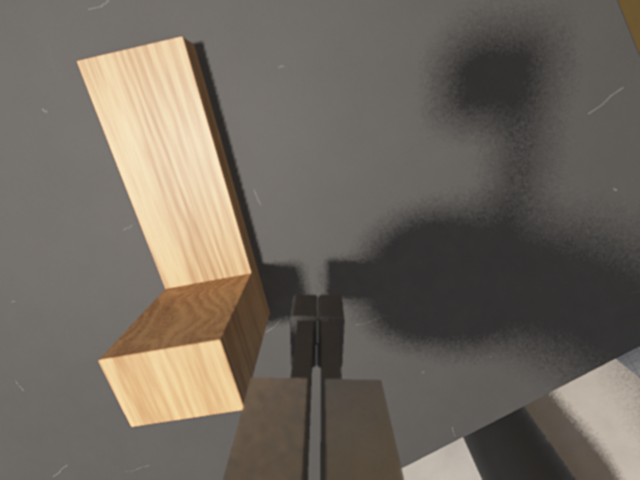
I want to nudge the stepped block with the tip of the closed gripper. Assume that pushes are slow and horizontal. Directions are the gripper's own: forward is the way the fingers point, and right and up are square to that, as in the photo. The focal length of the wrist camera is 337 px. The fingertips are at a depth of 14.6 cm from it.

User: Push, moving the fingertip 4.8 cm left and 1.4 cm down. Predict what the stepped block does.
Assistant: It slides, and turns clockwise by about 20° (seen from above).

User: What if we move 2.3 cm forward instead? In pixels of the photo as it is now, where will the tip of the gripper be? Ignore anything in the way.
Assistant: [318, 292]

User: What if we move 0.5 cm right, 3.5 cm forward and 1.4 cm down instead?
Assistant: [326, 304]
